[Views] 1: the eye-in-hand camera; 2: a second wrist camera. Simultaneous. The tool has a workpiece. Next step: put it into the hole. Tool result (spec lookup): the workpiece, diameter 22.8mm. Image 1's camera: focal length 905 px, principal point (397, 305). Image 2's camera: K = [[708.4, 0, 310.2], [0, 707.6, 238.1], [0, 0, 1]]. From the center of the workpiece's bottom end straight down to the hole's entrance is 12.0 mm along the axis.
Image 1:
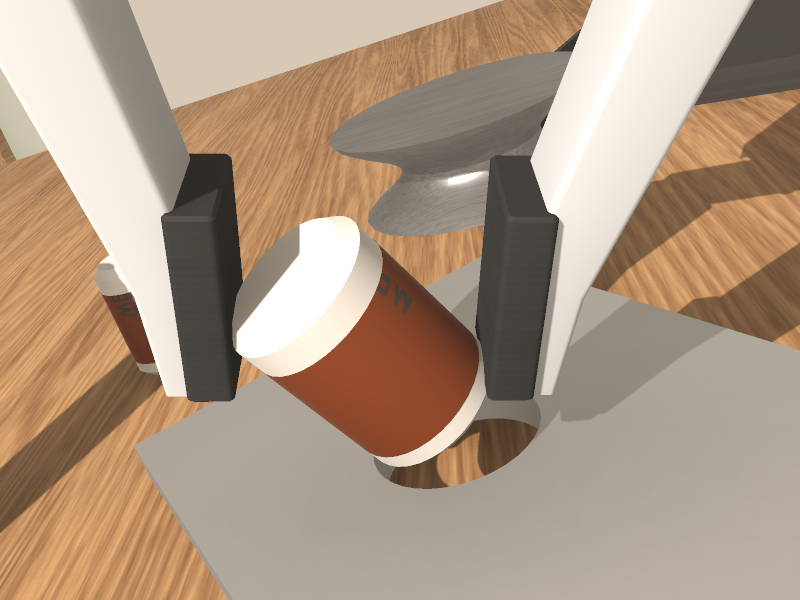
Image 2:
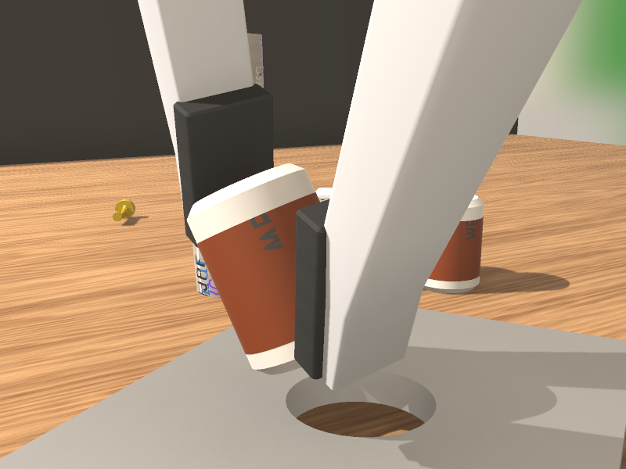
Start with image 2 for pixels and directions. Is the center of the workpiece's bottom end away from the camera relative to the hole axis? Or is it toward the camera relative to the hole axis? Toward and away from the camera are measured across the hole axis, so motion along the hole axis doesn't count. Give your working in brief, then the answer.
Image 2: leading end at (314, 350), hole at (360, 399)
Image 1: leading end at (434, 404), hole at (455, 432)
Let g be the gap along the axis, d the offset away from image 2's camera, and s the offset to the right in image 2
s ≈ -8.4 mm
In image 2 it looks 8.2 mm out along the axis: 0.9 g + 0.44 d + 0.02 s = 8.2
In image 1 it looks -1.5 mm across the axis (right is positive): -0.73 d + 0.68 s = -1.5
Solving: g = 12.1 mm, d = -5.8 mm
Answer: toward
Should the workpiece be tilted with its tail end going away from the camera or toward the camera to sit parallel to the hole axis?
toward
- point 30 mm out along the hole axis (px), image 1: (399, 270)
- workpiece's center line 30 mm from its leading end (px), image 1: (294, 285)
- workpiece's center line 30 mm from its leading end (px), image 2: (247, 196)
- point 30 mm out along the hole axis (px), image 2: (363, 245)
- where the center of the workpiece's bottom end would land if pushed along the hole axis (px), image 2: (314, 412)
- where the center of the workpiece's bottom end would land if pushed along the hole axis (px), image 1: (457, 469)
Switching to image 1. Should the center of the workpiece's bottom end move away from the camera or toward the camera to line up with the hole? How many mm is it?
away, 10.1 mm
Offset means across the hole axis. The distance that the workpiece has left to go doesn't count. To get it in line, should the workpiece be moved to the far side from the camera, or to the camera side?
To the far side from the camera, 10.1 mm.
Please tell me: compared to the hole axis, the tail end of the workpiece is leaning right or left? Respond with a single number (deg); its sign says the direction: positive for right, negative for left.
-24
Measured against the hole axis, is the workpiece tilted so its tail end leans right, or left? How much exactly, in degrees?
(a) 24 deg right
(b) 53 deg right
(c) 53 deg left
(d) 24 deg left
d
